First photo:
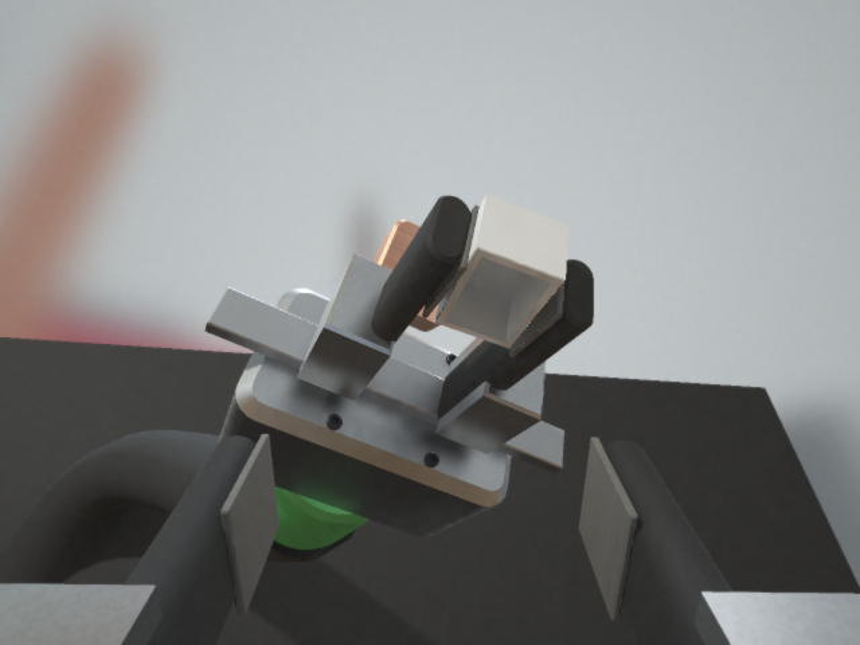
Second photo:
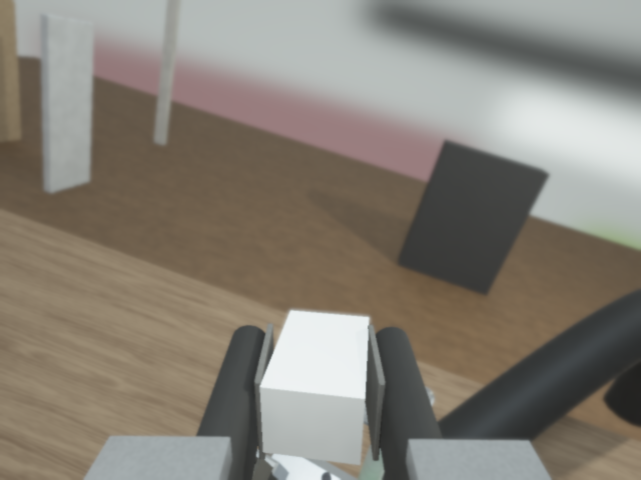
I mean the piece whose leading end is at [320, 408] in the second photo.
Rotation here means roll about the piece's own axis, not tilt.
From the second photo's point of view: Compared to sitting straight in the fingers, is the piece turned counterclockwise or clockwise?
Clockwise

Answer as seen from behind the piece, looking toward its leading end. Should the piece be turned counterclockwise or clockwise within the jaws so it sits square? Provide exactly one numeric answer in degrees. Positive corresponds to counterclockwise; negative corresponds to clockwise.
+8

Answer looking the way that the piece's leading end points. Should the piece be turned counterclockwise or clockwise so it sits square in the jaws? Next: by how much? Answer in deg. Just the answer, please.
Counterclockwise, 8 degrees

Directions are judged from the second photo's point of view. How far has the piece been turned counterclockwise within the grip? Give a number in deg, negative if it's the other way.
-8
